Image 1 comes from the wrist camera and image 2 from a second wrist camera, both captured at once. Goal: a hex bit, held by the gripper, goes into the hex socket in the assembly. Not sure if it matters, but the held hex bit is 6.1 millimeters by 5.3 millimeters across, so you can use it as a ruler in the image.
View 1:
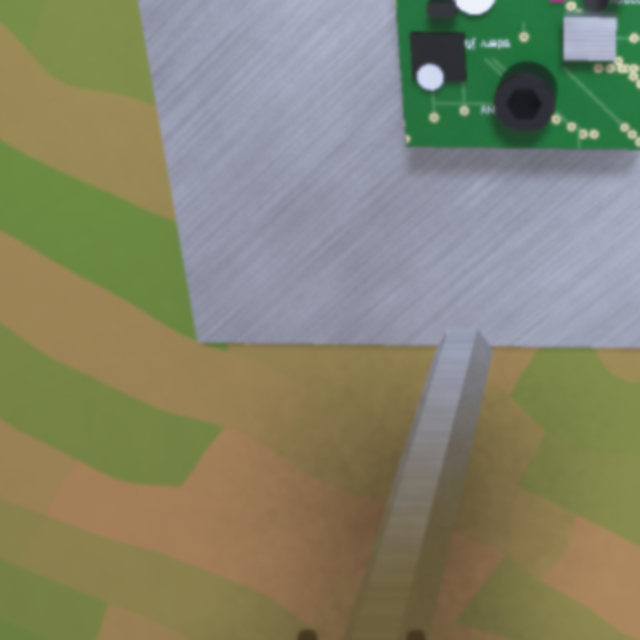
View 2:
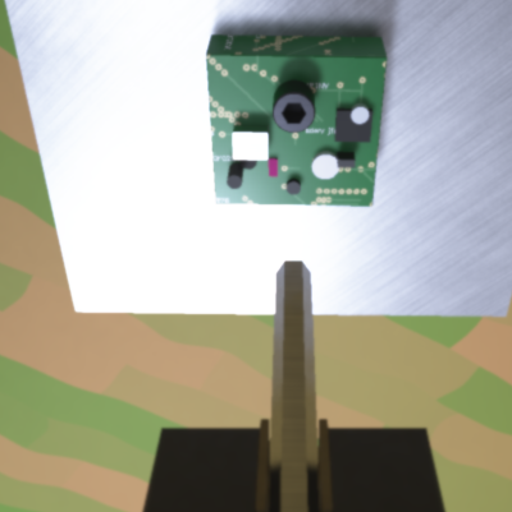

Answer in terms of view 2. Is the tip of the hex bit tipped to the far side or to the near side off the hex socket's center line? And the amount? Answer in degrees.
0.0 deg
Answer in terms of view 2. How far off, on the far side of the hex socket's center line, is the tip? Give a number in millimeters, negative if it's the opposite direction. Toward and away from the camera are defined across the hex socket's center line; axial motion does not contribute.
-3.5
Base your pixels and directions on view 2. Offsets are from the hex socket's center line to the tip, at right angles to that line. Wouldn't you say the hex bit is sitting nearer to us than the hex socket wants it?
Yes
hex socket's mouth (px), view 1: [524, 104]
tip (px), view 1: [465, 348]
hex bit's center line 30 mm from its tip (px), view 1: [408, 558]
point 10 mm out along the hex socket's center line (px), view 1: [518, 123]
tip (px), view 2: [293, 271]
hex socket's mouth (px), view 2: [293, 113]
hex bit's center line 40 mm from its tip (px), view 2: [293, 457]
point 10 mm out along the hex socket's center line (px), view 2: [293, 130]
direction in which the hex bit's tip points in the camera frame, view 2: [0.00, -0.63, 0.78]
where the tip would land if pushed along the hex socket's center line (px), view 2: [294, 100]
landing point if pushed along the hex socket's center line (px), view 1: [524, 123]
